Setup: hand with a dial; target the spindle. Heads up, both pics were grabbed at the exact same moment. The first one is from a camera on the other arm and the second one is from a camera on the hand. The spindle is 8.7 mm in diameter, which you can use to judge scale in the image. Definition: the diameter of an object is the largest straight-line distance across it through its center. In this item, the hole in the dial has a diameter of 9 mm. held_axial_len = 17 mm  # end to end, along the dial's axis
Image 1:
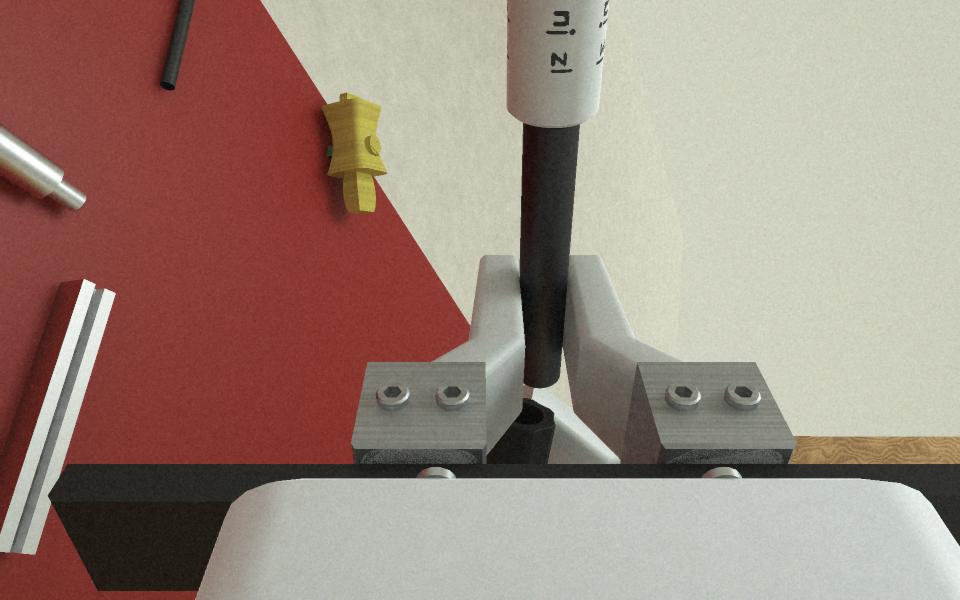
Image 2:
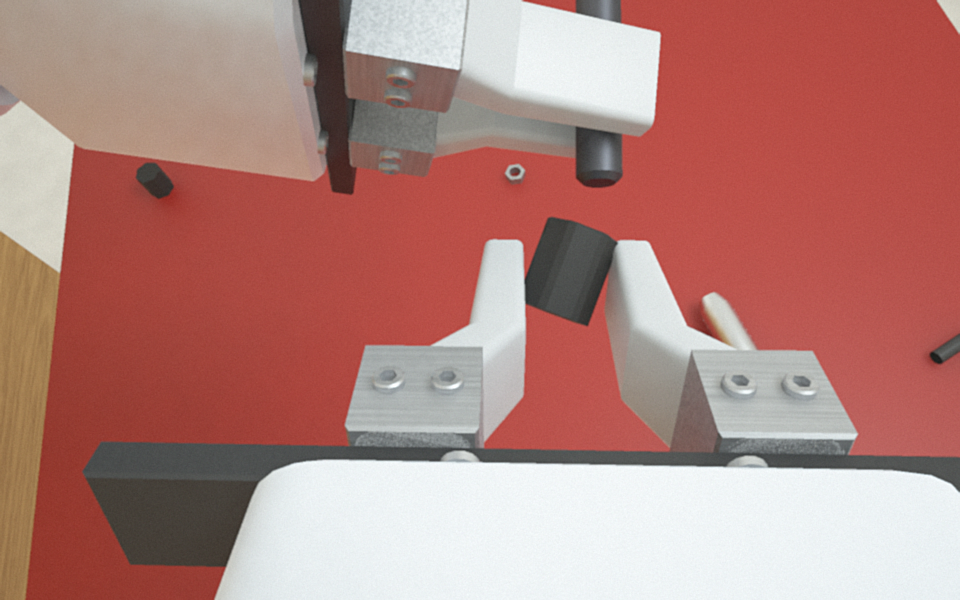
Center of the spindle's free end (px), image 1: (538, 376)
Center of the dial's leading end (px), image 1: (522, 413)
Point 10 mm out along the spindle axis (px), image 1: (536, 410)
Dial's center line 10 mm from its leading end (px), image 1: (515, 453)
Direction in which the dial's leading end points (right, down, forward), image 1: [0.14, -0.92, -0.35]
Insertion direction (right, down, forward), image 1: [-0.02, -0.77, -0.64]
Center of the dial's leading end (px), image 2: (582, 230)
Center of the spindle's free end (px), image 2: (599, 183)
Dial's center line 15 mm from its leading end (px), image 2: (555, 304)
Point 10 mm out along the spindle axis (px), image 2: (599, 235)
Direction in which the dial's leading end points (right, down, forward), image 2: [0.35, -0.94, 0.00]
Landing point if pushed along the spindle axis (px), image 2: (582, 187)
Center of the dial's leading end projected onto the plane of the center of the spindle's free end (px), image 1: (523, 384)
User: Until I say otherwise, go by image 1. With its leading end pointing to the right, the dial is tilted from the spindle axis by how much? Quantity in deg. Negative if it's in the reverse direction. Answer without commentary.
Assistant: 7
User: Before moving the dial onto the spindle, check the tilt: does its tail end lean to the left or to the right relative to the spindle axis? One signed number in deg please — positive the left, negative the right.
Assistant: 7
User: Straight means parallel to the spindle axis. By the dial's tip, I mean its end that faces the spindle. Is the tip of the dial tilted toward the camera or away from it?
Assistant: away
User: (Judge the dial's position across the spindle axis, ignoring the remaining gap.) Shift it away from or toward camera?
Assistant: Away
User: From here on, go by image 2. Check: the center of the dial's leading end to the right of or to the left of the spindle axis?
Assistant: Left
